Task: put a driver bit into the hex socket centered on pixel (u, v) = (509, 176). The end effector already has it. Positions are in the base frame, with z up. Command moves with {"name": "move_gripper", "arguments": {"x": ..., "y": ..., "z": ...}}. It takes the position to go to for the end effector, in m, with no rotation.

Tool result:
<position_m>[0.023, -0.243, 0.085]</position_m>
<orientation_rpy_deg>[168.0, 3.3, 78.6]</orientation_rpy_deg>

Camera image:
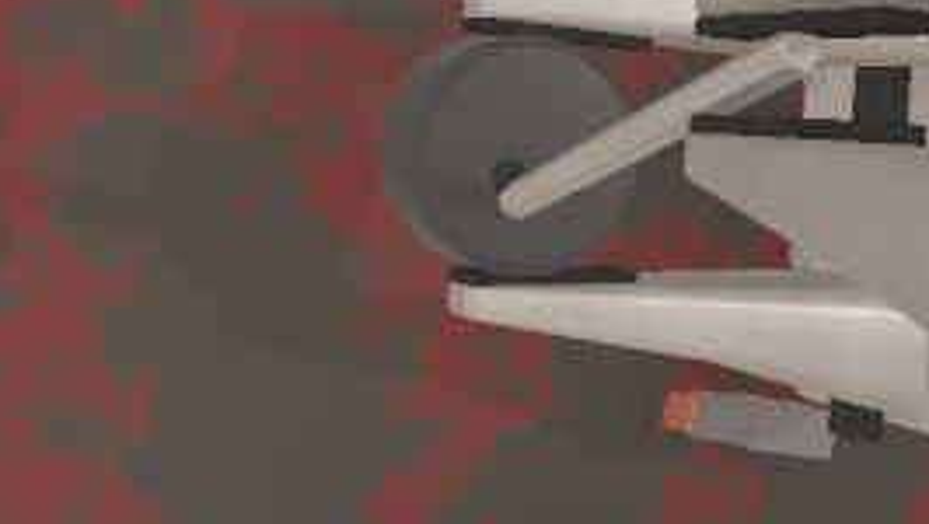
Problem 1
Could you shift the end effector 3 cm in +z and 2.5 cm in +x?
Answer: {"name": "move_gripper", "arguments": {"x": 0.048, "y": -0.243, "z": 0.115}}
